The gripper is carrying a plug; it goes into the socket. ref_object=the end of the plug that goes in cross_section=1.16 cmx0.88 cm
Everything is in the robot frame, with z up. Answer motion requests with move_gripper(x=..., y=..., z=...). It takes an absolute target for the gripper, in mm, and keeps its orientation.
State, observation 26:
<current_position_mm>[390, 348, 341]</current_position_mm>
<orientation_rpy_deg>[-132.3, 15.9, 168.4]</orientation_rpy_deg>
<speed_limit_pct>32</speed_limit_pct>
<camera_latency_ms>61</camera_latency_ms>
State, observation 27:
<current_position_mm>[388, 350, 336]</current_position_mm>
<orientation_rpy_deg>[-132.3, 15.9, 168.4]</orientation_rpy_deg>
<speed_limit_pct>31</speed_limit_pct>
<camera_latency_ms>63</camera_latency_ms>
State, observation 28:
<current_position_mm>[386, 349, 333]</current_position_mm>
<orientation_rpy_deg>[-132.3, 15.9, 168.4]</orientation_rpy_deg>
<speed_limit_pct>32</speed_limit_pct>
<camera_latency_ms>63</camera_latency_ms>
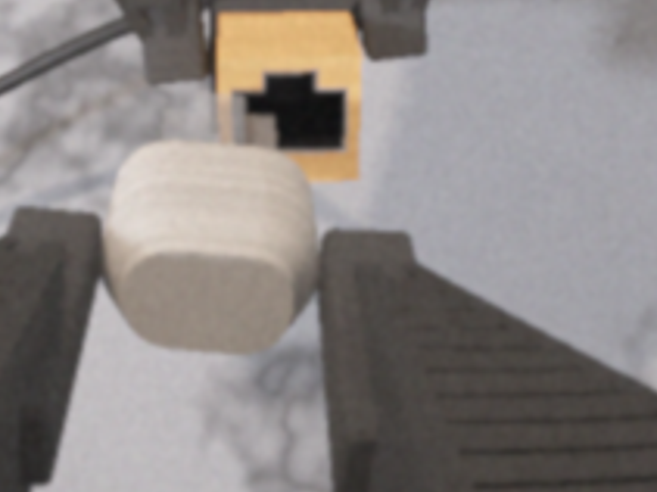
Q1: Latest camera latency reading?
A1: 63 ms
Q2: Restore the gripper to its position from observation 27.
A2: move_gripper(x=388, y=350, z=336)
